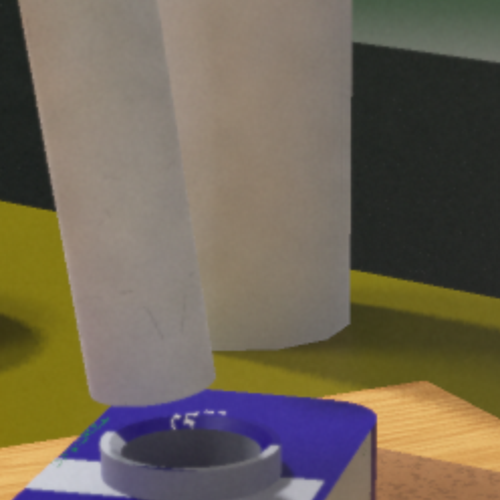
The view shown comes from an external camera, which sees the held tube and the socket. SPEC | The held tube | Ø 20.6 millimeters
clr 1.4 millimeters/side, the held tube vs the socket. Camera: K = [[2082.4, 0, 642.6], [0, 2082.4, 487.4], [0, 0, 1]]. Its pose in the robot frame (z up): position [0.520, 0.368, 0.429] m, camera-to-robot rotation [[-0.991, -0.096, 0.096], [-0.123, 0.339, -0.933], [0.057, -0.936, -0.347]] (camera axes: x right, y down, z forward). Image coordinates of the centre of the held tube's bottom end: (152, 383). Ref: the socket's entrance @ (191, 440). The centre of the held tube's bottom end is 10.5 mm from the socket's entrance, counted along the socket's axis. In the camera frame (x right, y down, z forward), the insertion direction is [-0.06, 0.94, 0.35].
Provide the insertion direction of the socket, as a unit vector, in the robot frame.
[0.00, 0.00, -1.00]
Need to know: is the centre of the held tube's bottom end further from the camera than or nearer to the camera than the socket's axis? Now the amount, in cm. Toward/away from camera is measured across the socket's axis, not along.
nearer, 0.10 cm
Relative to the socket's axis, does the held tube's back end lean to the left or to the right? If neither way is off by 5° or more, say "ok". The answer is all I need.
left
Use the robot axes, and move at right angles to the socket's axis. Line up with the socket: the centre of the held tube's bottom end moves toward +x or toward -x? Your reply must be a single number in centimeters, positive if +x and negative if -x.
-0.54
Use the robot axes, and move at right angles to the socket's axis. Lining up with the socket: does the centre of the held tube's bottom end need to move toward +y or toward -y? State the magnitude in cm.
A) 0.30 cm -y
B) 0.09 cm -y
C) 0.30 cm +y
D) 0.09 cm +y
A
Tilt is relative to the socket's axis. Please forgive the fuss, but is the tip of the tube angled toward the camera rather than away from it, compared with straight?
No
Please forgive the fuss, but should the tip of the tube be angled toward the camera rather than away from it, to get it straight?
Yes
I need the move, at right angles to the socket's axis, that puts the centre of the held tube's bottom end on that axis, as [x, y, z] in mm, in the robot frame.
[-5.4, -3.0, 0.0]
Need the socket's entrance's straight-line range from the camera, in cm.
36.0 cm
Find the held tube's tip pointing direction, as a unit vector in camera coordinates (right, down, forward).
[0.06, 0.92, 0.40]
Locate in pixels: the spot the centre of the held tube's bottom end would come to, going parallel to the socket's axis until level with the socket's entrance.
(154, 443)
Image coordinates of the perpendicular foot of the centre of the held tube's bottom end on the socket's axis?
(190, 381)
